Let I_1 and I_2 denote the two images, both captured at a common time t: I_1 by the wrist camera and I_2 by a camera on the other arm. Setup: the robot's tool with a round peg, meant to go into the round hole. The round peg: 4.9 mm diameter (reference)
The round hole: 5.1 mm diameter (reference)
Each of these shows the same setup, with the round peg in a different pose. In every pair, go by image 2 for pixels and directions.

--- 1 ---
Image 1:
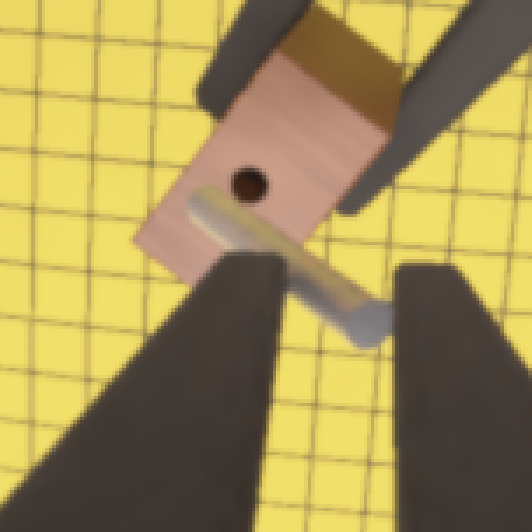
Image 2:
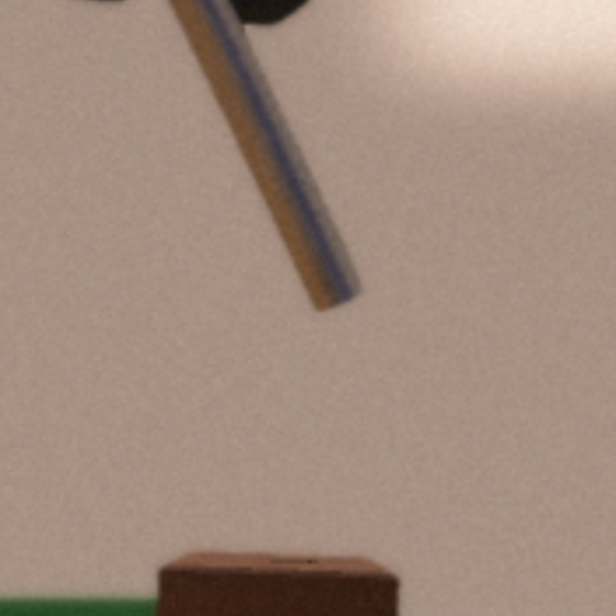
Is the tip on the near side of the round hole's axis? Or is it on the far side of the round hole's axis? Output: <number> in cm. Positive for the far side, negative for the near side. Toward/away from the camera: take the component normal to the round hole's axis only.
-0.18

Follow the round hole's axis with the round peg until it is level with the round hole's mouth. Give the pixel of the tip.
(330, 563)

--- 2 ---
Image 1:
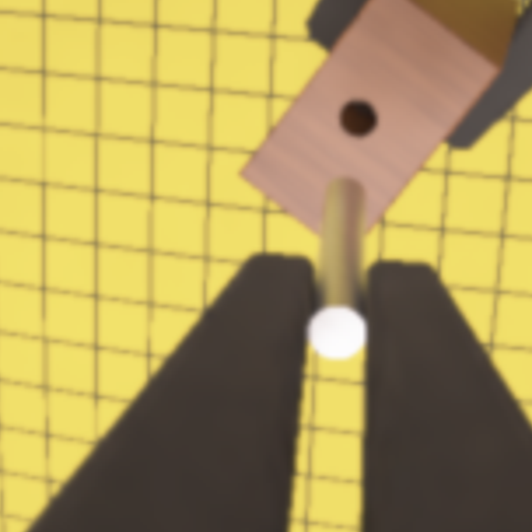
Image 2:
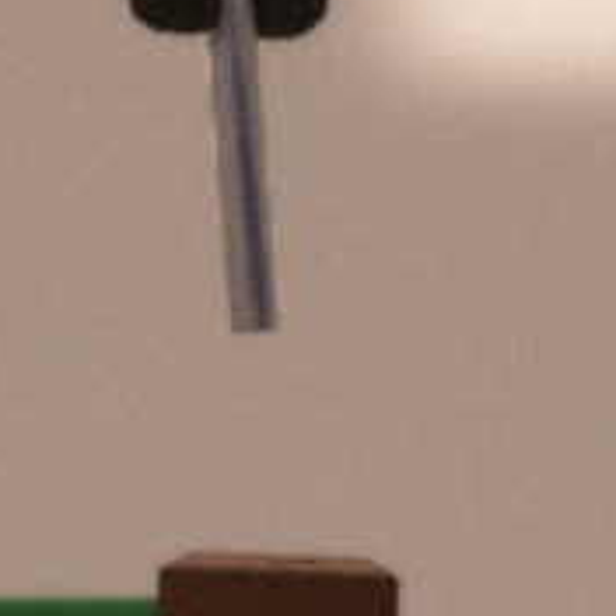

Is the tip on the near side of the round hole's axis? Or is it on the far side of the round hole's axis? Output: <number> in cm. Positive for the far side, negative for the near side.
0.22

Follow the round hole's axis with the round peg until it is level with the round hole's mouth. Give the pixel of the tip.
(249, 558)

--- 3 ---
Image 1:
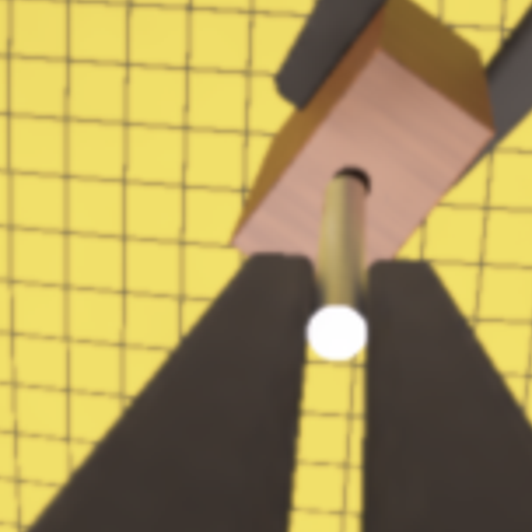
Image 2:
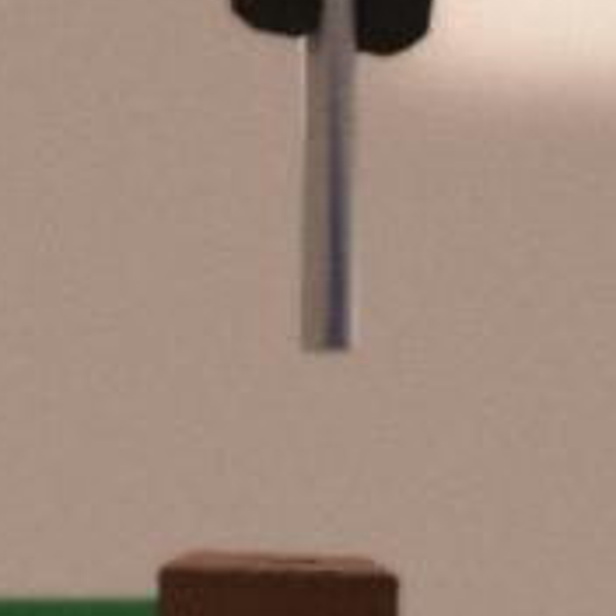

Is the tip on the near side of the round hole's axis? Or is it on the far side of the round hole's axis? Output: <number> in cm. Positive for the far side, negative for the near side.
-0.35

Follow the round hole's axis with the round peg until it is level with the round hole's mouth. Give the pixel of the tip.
(320, 563)

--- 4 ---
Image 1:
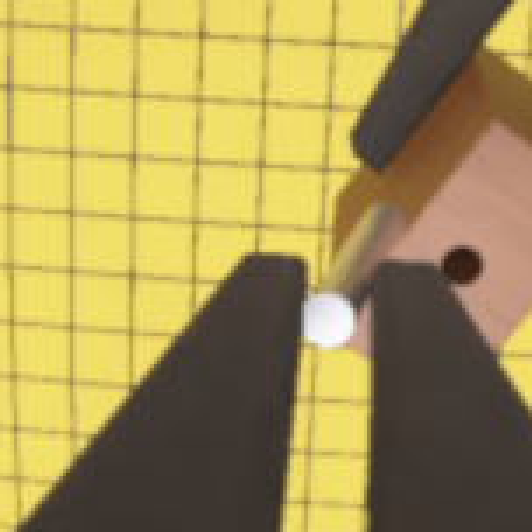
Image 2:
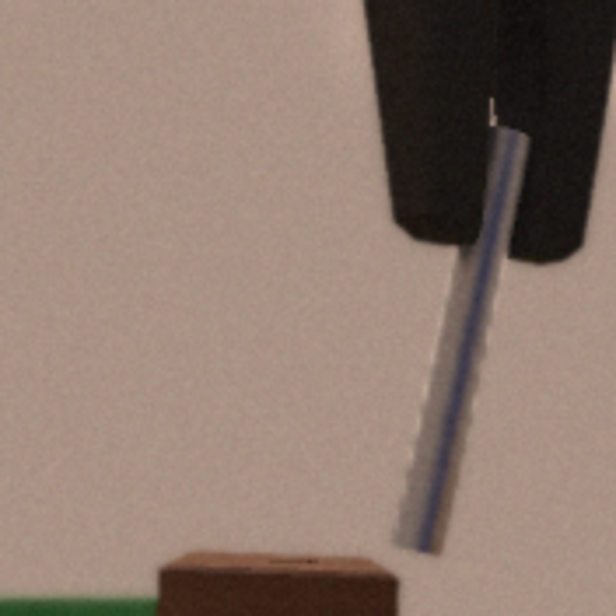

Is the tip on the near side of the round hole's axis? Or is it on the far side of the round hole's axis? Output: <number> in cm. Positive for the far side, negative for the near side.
0.15

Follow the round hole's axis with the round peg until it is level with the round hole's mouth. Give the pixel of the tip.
(414, 565)

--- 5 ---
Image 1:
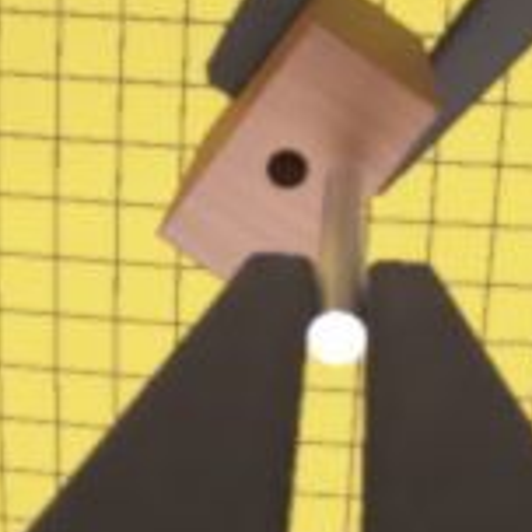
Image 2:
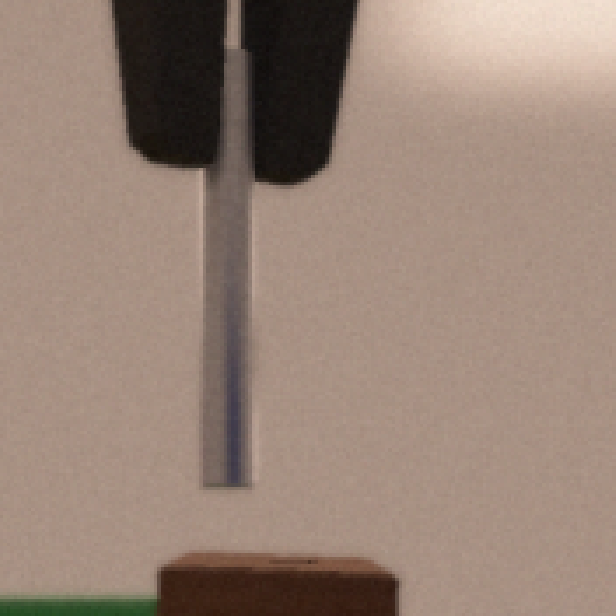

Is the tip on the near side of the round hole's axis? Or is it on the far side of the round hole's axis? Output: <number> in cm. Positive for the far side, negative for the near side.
-0.40

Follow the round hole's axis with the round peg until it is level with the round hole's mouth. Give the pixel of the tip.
(226, 560)
